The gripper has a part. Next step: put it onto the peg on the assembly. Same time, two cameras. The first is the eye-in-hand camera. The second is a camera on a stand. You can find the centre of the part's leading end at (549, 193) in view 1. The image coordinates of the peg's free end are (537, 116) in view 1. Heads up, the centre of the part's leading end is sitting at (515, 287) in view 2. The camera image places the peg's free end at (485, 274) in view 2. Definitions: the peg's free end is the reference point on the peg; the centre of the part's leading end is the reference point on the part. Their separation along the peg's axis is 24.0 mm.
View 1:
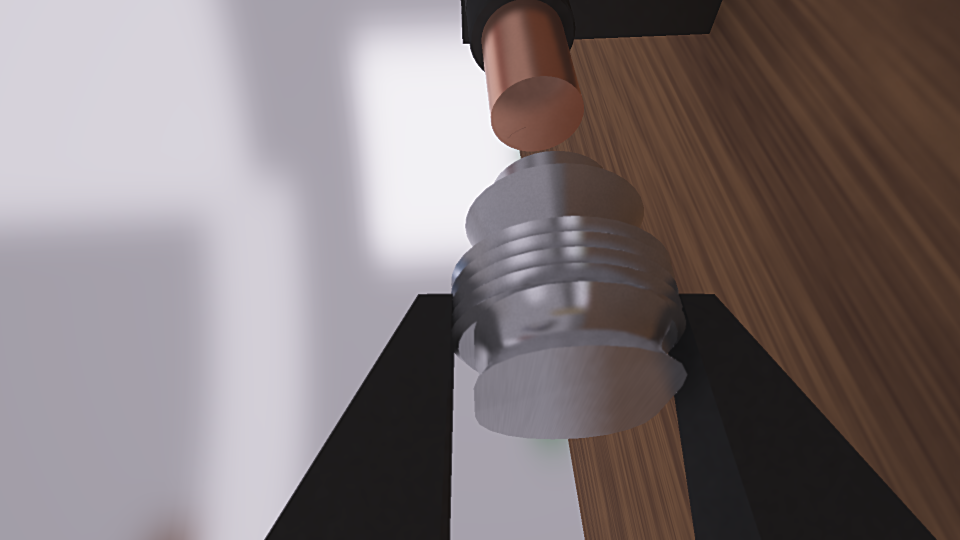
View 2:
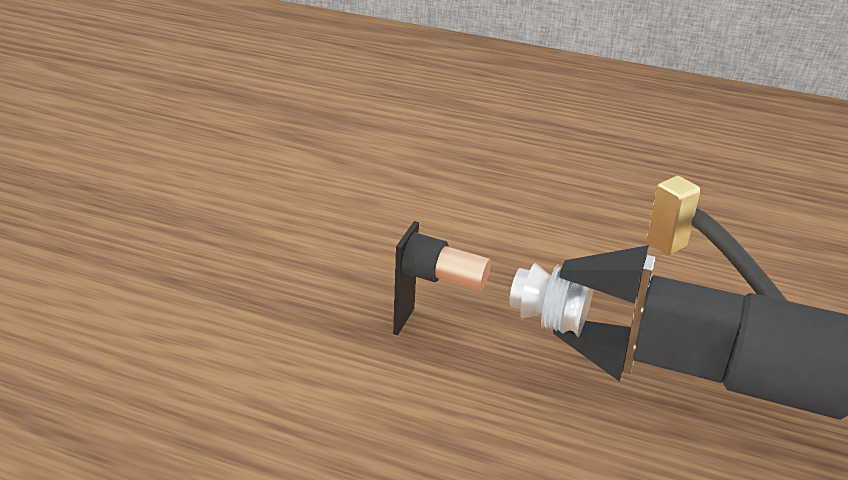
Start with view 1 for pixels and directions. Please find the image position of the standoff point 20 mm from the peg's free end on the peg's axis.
(547, 171)
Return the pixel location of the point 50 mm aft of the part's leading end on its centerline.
(570, 389)
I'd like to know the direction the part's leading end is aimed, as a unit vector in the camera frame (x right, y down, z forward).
[-0.01, -0.84, 0.55]
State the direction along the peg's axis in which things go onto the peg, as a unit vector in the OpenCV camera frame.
[-0.07, -0.83, 0.56]
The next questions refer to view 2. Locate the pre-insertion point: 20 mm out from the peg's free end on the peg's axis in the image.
(511, 282)
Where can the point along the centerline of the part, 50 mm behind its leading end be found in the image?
(583, 304)
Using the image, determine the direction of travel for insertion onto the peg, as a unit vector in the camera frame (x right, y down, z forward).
[-0.93, -0.26, 0.27]
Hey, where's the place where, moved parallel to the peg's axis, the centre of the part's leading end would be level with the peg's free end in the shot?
(484, 278)
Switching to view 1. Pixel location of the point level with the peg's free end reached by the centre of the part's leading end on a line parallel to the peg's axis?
(537, 127)
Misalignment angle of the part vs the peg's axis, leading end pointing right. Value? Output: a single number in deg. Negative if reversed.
4
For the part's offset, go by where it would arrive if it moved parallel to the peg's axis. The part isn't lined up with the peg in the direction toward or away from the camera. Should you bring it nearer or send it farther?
Nearer
